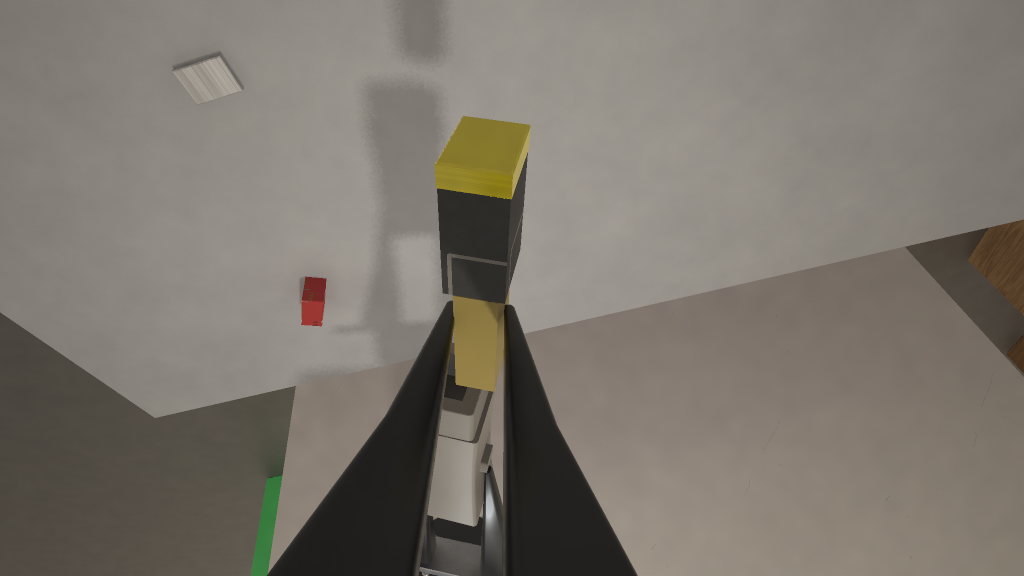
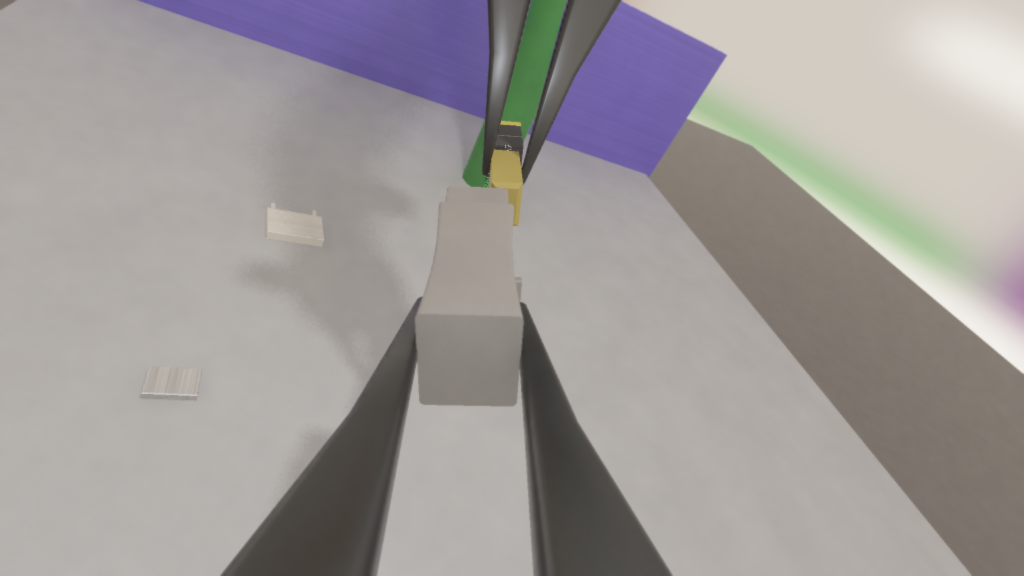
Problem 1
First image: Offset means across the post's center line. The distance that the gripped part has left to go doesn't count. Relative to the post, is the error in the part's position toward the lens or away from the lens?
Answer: Away from the lens
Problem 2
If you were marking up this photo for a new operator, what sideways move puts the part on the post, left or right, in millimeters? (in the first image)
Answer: Right, 10.8 mm
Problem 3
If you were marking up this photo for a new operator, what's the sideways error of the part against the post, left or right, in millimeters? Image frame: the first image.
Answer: Left, 10.8 mm
